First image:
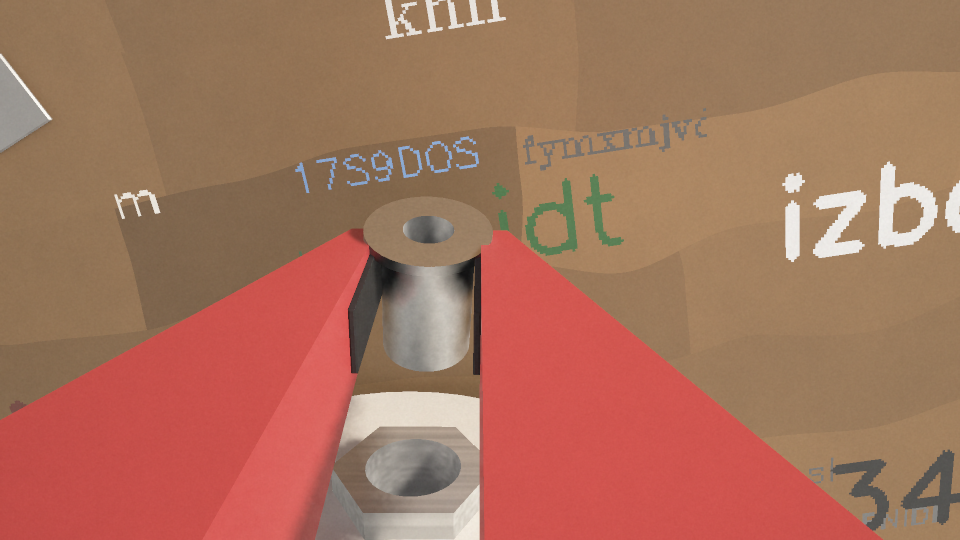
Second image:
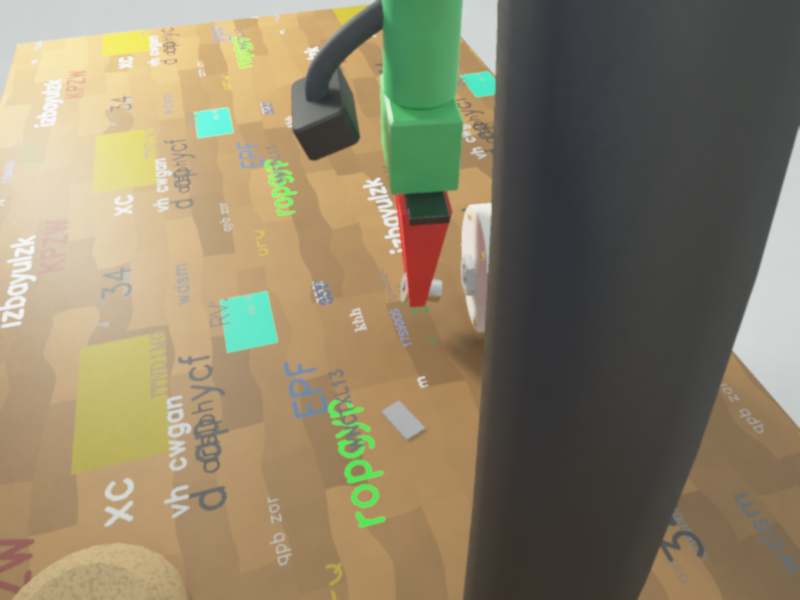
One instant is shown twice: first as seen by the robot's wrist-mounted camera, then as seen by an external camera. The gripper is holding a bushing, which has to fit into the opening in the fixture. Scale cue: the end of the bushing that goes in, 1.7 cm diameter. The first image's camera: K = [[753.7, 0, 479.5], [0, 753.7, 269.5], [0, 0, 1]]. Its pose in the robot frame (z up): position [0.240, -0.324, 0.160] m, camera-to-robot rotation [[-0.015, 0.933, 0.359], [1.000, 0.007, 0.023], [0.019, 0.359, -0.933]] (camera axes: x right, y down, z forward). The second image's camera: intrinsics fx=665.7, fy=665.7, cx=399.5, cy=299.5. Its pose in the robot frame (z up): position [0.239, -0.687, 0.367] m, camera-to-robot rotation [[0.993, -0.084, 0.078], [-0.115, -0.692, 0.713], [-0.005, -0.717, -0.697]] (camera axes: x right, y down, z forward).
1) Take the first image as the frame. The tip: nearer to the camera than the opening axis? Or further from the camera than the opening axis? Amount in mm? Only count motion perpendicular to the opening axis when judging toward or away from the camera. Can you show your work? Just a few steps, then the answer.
The first image: tip at [426, 341], opening at [413, 466]
The second image: tip at [438, 291], opening at [464, 275]
Let g be the gap along the axis, d the offset away from the first image's camera, and s the offset to the right in the first image
s ≈ 2.9 mm
In the first image it looks 23.7 mm out along the axis: 0.81 g + 0.58 d - 0.01 s = 23.7
In the second image it looks 9.9 mm across the axis (down is positive): 0.78 d - 0.63 s = 9.9
Solving: g = 18.5 mm, d = 15.0 mm
So: 15.0 mm further
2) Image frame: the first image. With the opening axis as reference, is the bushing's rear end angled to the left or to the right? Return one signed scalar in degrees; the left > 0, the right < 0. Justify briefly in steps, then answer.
Tip at [426, 341]
20 mm back along its center line: [427, 259]
If it were straight, that would be at [425, 246]
The difference has a component of 2.2 px to the right
At about 5.39 px/mm, that's 2.2 / 5.39 = 0.4 mm
Its rear end leans asin(0.4 / 20) = 1° that way, so its tip points to the left
So: -1
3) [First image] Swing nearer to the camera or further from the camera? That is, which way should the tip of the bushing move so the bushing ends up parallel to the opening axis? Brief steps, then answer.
If it were straight, the bushing would be seen about 64° from end-on
It's seen about 49° from end-on
Its rear end leans 64 - 49 = 15° nearer to the camera, so its tip points further from the camera
So: Nearer
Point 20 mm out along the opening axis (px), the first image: [411, 372]
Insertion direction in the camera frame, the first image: [-0.01, 0.93, 0.36]
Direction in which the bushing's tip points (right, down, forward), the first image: [-0.06, 0.81, 0.58]
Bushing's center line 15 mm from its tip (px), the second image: [419, 288]
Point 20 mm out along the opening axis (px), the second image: [437, 278]
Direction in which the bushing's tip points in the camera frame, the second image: [0.97, 0.13, 0.23]
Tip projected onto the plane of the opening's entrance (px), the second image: [462, 289]
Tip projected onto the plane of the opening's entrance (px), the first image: [427, 421]
